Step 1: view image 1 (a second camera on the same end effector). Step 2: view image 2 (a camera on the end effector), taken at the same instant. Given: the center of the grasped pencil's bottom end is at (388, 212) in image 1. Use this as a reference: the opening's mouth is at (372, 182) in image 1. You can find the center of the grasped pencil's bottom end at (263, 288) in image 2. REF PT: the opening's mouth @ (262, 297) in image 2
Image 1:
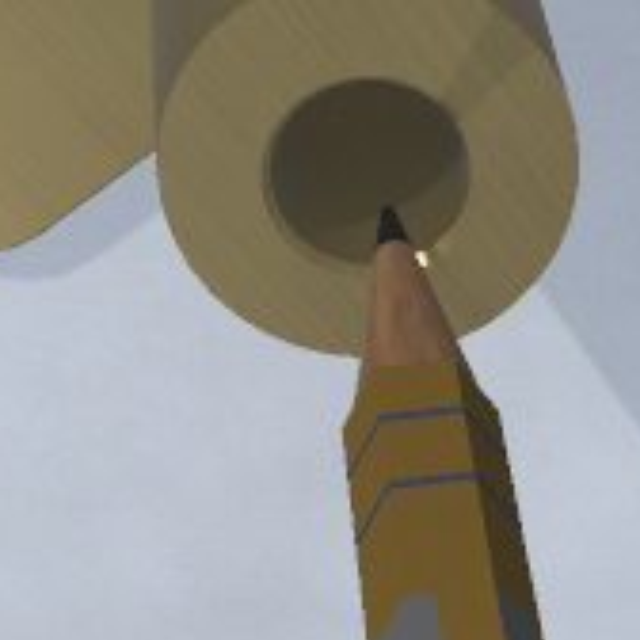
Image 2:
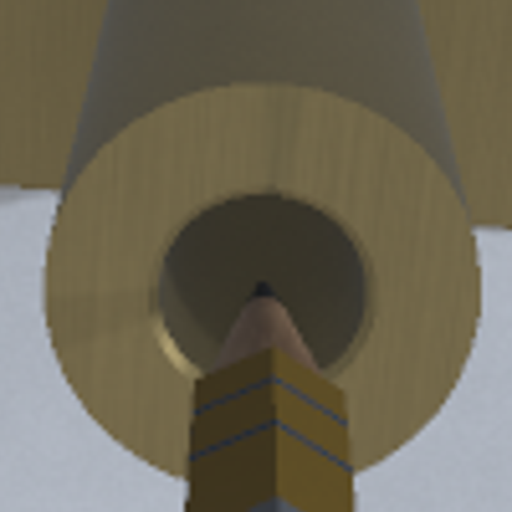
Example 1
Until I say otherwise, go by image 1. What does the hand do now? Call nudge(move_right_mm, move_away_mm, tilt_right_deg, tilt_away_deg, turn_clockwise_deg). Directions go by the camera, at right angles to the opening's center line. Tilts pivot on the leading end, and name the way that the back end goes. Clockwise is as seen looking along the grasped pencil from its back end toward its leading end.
nudge(-0.6, -1.1, 0, 0, 0)
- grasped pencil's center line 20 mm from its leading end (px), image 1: (420, 420)
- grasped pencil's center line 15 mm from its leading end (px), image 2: (265, 387)
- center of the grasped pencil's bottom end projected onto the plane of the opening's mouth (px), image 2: (263, 278)
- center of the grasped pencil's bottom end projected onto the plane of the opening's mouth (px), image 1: (385, 196)
